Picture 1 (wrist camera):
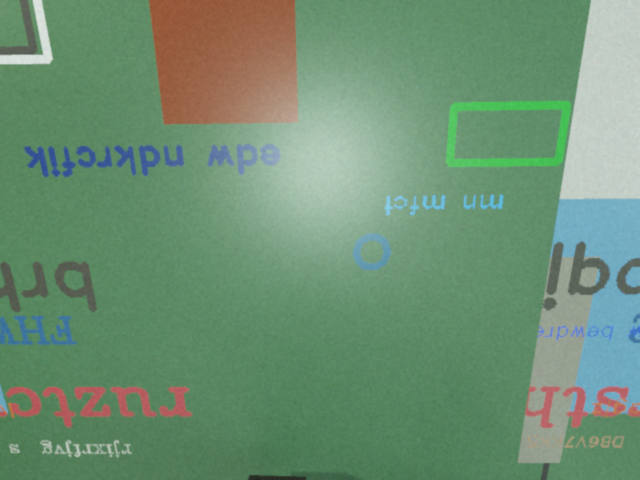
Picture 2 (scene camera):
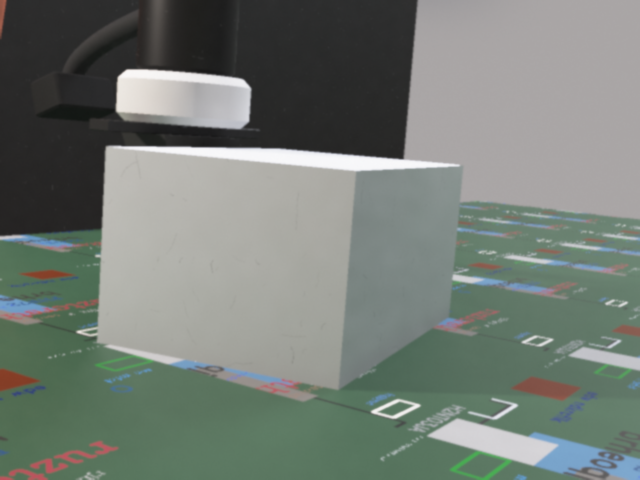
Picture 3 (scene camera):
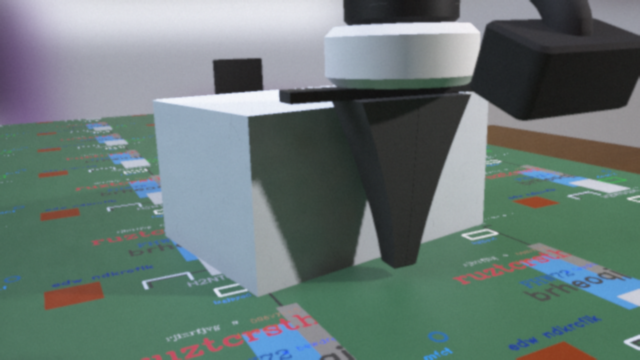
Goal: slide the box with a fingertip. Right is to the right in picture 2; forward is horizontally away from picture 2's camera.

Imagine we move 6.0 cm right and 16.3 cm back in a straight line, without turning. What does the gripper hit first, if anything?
The box
